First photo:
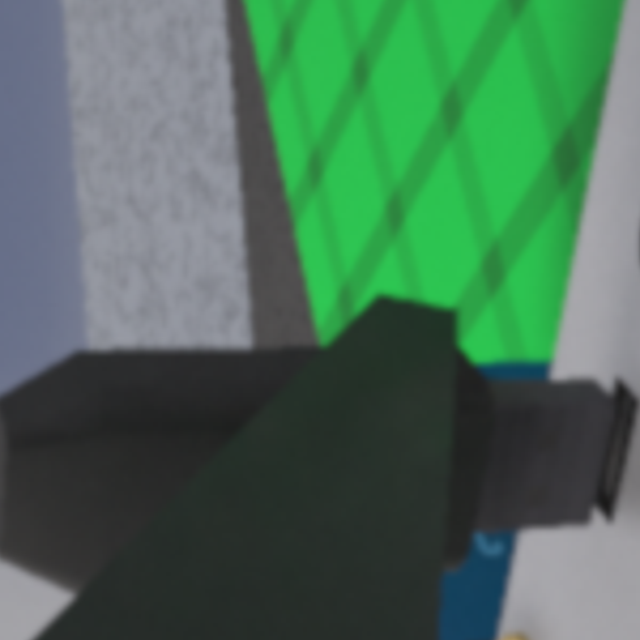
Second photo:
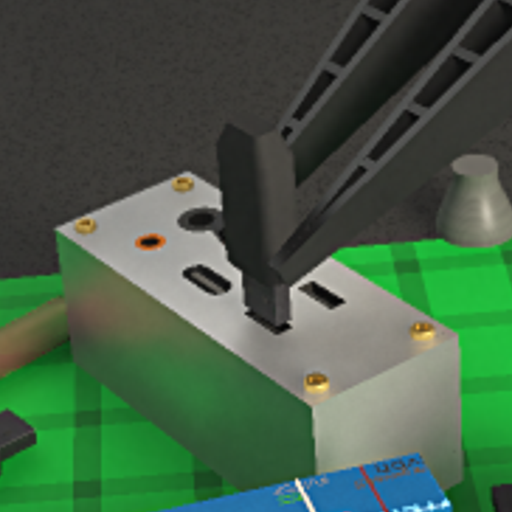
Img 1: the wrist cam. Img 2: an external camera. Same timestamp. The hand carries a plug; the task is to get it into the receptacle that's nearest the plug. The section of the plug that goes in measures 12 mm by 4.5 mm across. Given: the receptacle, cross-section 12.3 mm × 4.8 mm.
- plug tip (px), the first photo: (594, 452)
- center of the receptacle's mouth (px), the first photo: (613, 451)
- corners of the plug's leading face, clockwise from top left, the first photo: (596, 376), (619, 401), (591, 527), (570, 500)
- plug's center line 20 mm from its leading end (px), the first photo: (366, 462)
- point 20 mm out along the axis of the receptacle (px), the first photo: (389, 461)
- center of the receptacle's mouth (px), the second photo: (268, 320)
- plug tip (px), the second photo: (267, 312)
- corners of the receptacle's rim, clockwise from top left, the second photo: (243, 313), (260, 305), (293, 327), (276, 335)
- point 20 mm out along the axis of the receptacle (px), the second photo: (262, 243)
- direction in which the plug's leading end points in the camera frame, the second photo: [0.13, 0.86, 0.50]
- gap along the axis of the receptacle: 1.9 mm
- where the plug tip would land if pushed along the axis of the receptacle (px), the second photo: (268, 319)
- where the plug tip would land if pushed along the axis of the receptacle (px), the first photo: (614, 451)
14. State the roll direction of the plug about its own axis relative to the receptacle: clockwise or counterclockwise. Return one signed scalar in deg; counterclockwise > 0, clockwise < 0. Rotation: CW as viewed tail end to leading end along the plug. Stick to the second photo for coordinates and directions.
0
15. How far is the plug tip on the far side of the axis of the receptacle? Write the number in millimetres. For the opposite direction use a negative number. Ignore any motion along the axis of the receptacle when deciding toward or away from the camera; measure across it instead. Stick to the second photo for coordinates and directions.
0.0
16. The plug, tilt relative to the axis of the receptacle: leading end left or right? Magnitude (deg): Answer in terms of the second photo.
0 deg
